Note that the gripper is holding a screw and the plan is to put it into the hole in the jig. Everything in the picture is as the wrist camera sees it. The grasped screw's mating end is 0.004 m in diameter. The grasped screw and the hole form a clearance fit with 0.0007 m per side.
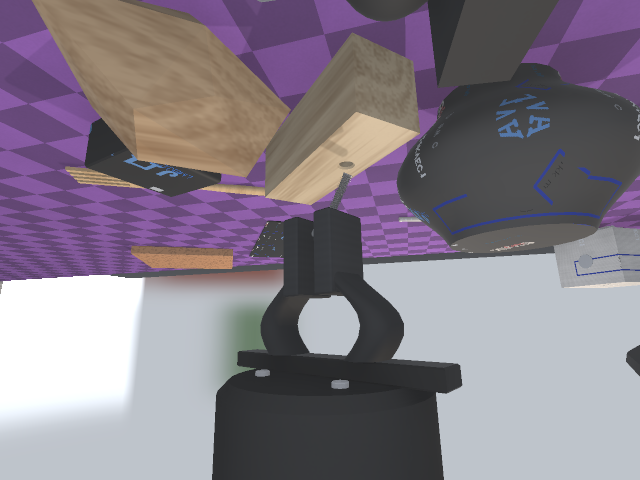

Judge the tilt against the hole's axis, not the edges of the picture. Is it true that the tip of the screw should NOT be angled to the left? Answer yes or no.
no
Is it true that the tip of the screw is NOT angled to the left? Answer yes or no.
yes
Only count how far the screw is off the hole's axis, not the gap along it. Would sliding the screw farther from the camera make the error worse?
No
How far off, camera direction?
3.1 mm too close to the camera.
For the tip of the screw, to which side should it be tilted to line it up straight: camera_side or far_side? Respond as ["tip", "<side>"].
["tip", "far_side"]
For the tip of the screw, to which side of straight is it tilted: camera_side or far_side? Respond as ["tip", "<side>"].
["tip", "camera_side"]
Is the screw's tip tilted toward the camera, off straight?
Yes.
